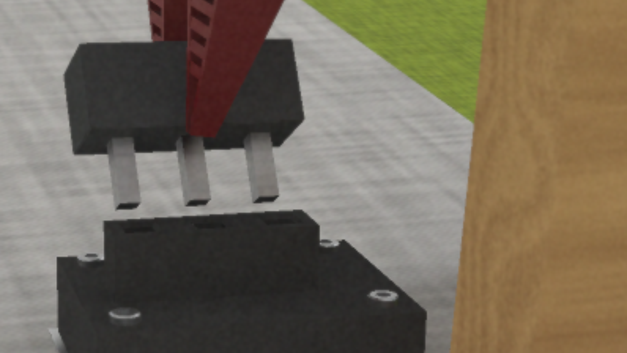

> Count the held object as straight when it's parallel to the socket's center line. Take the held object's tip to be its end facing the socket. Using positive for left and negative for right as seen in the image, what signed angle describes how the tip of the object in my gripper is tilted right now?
-8.2°
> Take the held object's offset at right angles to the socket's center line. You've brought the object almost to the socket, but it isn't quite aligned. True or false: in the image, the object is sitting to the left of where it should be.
True
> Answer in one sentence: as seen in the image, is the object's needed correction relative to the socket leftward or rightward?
Its needed correction is rightward.
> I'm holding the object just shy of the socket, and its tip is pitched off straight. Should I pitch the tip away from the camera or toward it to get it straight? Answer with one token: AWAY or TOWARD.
AWAY
